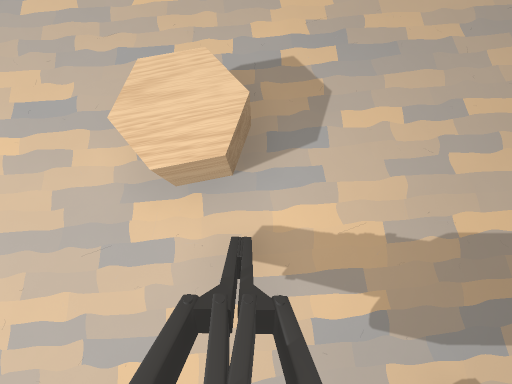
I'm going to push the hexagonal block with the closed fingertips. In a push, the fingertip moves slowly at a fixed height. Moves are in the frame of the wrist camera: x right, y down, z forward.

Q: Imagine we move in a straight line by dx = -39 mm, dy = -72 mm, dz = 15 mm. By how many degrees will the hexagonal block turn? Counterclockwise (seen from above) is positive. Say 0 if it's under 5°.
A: -13

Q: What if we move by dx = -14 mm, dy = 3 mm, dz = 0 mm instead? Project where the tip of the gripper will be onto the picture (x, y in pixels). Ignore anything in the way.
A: (221, 252)
